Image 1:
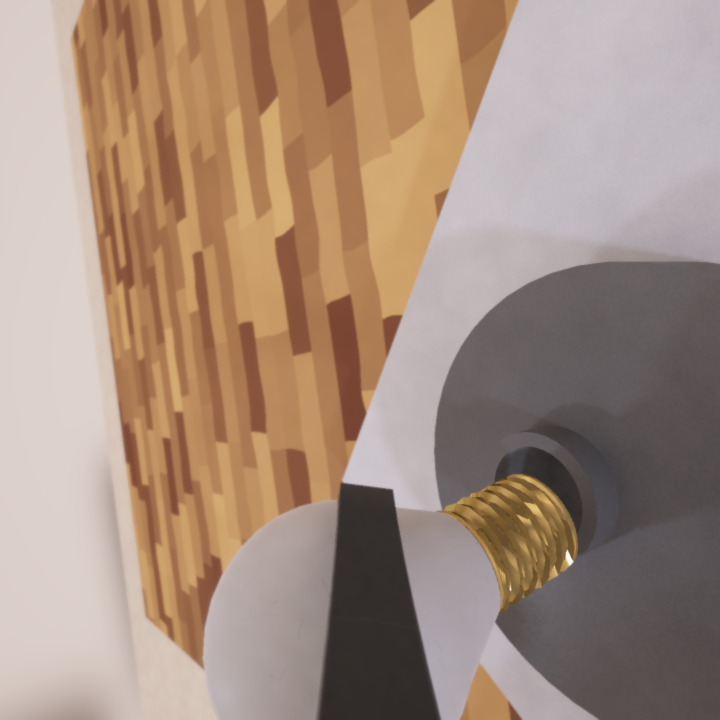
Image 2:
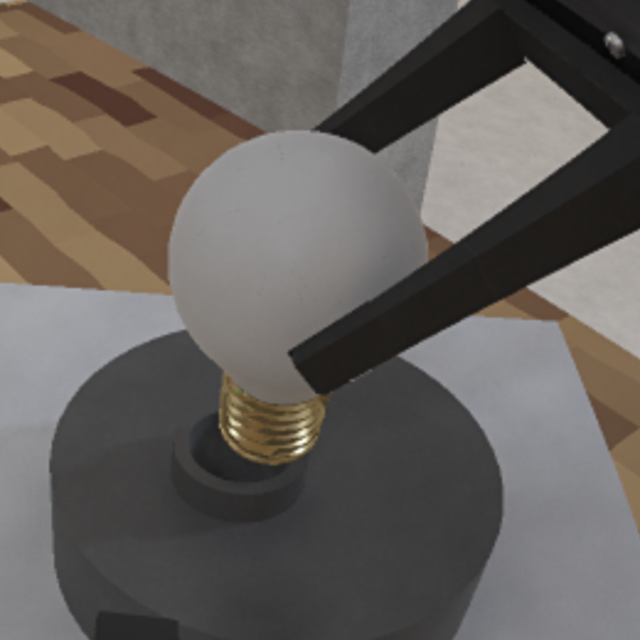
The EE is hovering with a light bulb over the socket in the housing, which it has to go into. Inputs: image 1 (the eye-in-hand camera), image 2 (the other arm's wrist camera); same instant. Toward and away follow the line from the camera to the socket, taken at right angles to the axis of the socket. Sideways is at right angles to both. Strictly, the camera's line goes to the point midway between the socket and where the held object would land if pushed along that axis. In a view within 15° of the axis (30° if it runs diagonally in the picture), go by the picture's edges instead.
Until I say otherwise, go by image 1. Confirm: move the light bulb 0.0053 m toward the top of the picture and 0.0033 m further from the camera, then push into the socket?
No. Tilt the light bulb's tail end 5° toward the top of the picture and 12° nearer to the camera, pivoting on its leading end. Then make that move, and guide it straight in.
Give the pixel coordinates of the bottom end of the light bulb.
[537, 520]
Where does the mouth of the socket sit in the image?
[535, 497]
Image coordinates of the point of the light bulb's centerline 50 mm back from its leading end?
[371, 616]
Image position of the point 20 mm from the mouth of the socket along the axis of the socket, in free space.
[485, 517]
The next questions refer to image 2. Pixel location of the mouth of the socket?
[241, 444]
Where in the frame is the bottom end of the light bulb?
[269, 423]
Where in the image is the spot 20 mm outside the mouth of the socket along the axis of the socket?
[249, 384]
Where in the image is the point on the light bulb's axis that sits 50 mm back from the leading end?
[293, 287]
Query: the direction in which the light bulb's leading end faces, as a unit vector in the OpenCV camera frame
[0.00, 0.70, 0.71]
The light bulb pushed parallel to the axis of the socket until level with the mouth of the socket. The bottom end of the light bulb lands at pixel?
[266, 444]
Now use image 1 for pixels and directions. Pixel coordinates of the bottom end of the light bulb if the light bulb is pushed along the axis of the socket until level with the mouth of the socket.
[554, 513]
